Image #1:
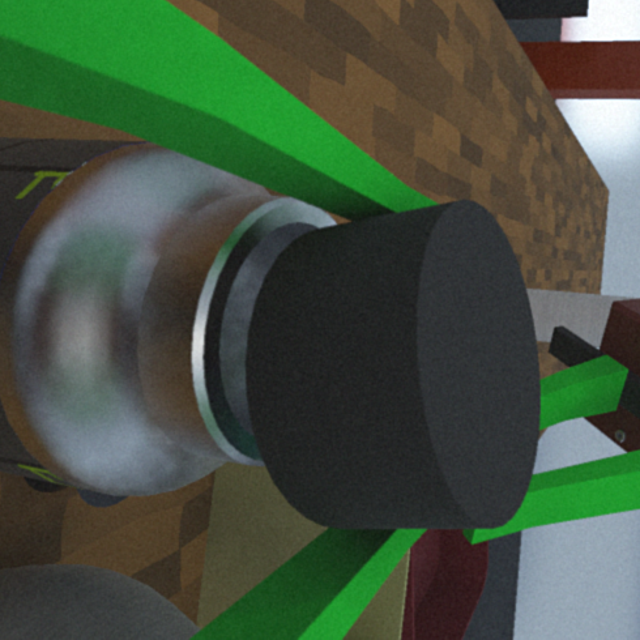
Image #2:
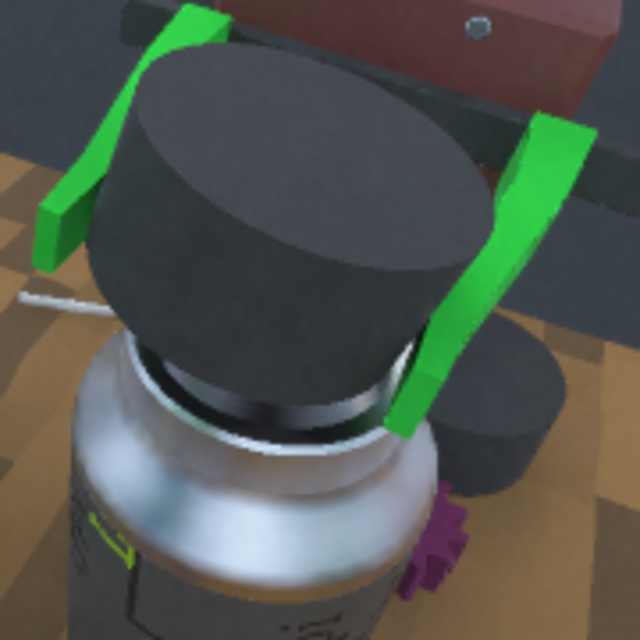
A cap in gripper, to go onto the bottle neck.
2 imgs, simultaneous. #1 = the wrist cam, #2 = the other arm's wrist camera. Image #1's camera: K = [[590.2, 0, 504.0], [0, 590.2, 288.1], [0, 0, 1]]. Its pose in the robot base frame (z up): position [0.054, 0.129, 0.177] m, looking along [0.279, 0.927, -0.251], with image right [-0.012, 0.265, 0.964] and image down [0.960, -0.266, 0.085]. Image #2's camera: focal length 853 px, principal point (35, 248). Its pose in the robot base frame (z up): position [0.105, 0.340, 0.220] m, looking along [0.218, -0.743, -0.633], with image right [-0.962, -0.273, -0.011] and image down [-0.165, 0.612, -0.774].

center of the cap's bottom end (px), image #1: (353, 371)
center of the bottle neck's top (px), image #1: (297, 330)
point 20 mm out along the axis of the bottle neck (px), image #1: (391, 341)
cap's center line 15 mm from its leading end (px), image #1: (422, 364)
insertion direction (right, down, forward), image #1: [-0.96, -0.09, 0.25]
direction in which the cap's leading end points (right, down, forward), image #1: [-0.94, 0.13, 0.32]
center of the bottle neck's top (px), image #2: (270, 334)
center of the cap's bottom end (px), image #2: (241, 275)
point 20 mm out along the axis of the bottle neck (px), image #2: (289, 249)
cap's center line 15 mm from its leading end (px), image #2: (276, 210)
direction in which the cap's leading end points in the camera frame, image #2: [-0.21, 0.73, 0.65]
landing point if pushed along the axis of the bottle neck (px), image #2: (232, 325)
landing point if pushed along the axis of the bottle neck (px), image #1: (298, 364)

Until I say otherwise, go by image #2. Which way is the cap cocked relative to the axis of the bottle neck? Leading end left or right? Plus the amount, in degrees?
13 degrees left

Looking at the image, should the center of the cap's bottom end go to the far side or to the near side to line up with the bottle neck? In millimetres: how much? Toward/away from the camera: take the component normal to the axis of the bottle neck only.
0 mm

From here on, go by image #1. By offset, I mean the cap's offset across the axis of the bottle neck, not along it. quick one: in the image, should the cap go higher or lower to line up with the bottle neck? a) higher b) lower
a

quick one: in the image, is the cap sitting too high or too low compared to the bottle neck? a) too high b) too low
b
